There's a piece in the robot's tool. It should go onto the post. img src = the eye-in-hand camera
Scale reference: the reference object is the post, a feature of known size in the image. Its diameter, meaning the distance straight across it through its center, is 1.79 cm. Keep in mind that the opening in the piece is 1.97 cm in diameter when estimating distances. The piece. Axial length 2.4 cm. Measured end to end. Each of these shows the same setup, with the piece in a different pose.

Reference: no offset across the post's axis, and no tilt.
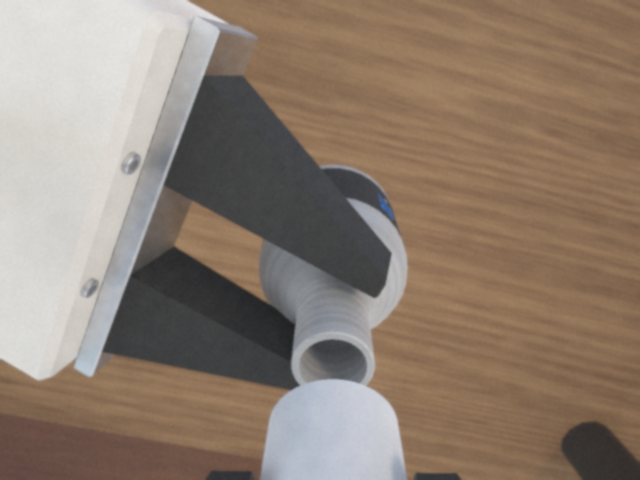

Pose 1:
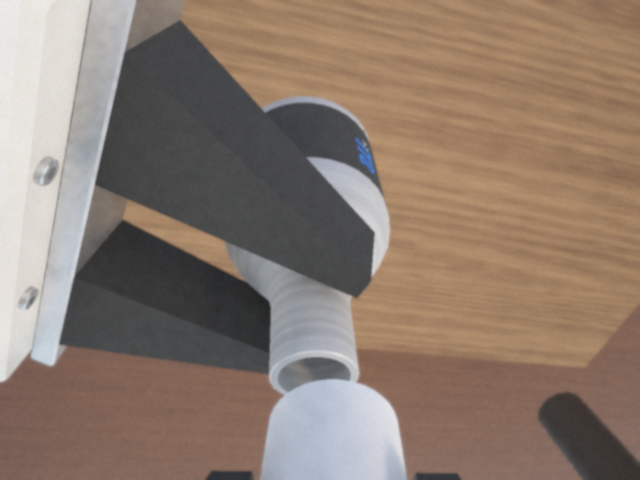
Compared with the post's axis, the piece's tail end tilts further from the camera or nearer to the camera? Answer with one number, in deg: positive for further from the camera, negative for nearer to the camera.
-18
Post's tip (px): [314, 378]
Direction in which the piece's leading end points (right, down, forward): [0.02, -0.42, 0.91]

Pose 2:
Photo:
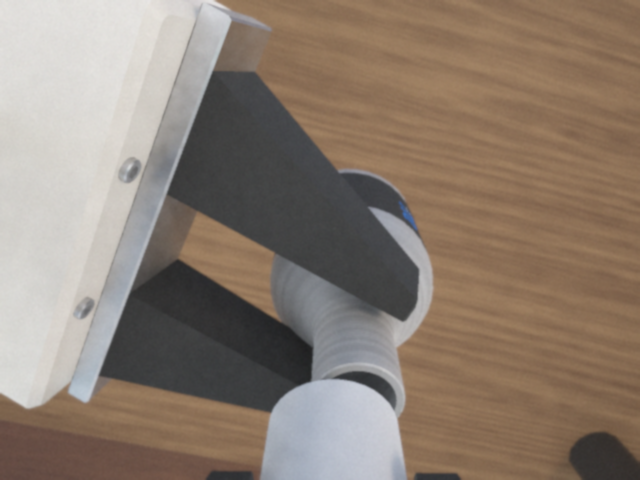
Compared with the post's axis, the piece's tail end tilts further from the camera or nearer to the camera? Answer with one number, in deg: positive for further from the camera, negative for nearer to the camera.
0
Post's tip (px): [357, 401]
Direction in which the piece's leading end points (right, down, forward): [0.02, -0.42, 0.91]

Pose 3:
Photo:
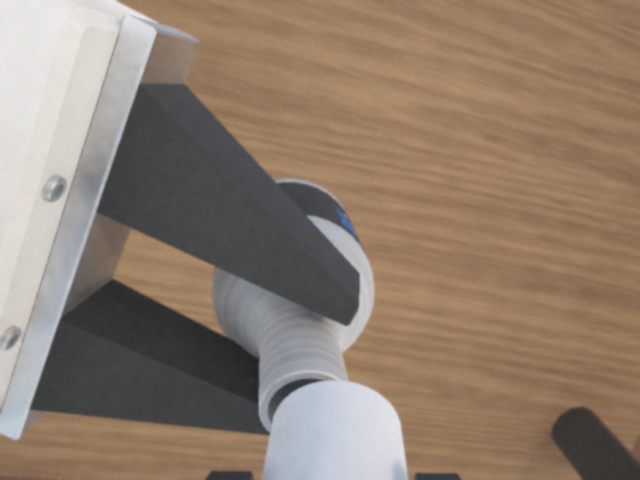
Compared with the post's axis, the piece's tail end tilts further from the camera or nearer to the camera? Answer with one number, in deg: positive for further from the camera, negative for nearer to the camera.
-2
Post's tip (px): [306, 409]
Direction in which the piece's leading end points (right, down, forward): [0.05, -0.39, 0.92]
